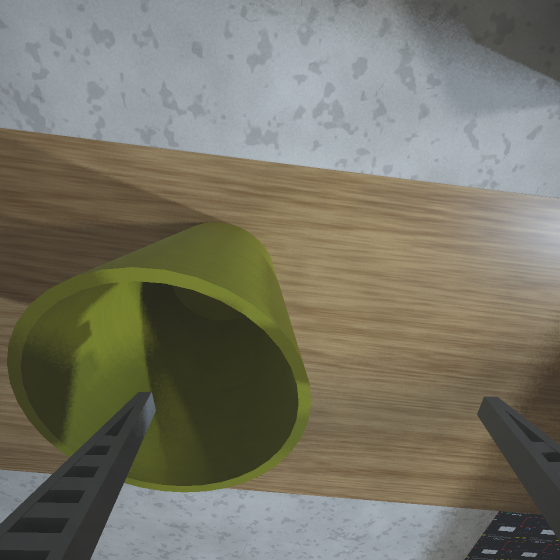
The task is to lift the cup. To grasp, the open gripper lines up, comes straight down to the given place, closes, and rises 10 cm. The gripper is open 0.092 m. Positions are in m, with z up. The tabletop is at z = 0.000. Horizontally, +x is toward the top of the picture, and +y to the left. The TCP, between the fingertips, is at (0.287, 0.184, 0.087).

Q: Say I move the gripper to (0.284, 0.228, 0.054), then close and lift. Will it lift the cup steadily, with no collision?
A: Yes

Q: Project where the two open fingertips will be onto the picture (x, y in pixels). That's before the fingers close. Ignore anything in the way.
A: (74, 338) and (313, 341)

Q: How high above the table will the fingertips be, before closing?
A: 0.054 m
